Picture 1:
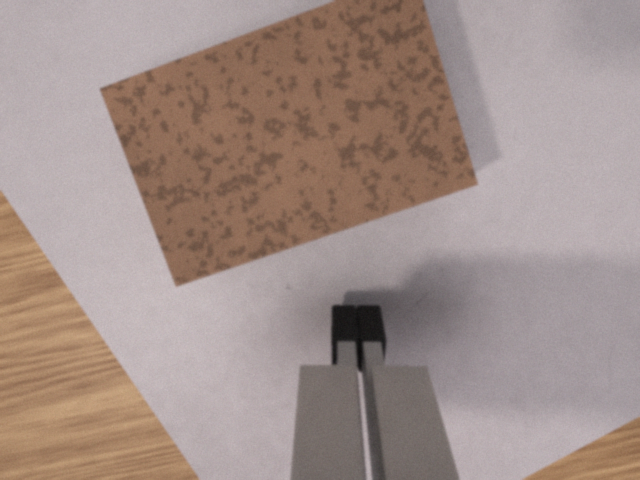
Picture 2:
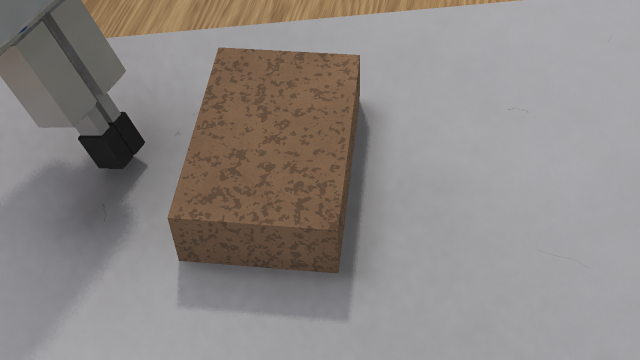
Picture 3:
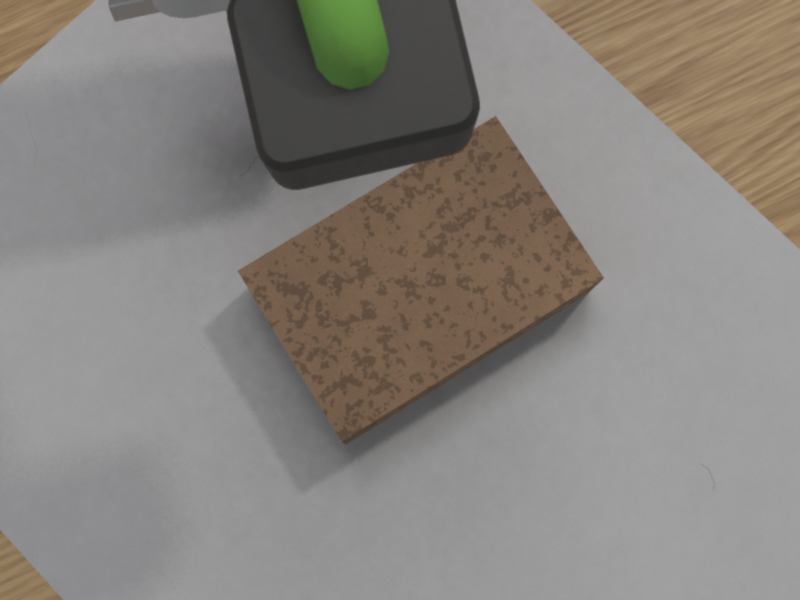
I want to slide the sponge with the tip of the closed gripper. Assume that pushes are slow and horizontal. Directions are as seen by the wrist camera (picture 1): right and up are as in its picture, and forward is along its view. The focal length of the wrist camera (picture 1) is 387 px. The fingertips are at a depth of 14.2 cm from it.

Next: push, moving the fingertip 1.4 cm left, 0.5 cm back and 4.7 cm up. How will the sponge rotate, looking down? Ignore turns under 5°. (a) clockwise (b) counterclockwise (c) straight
c

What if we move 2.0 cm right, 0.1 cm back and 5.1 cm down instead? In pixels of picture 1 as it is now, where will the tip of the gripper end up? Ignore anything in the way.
(410, 463)
